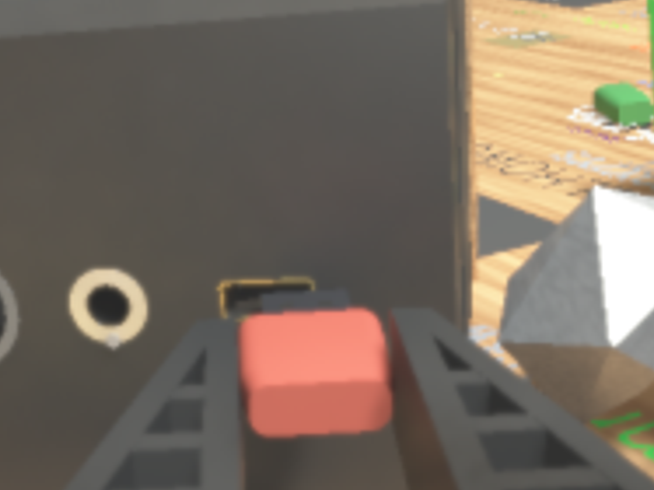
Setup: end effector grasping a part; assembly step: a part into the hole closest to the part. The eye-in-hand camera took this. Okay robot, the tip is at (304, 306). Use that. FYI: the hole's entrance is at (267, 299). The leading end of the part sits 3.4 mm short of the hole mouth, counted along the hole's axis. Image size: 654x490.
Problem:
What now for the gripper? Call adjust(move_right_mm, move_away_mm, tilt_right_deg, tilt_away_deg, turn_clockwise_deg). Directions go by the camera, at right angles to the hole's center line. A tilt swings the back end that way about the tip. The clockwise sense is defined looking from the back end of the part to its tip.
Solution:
adjust(-5.1, 2.3, -9, 4, -2)
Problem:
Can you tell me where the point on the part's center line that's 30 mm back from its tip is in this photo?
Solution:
(317, 391)
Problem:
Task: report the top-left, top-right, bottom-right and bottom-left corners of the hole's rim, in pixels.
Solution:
(221, 284), (310, 280), (313, 315), (225, 318)
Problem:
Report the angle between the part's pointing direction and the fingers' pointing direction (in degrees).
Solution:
0 deg
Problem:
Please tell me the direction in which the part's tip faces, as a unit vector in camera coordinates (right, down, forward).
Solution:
[0.00, -0.43, 0.90]
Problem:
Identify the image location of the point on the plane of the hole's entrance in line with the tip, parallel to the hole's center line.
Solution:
(307, 297)
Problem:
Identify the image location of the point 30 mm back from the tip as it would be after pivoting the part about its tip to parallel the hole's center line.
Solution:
(275, 396)
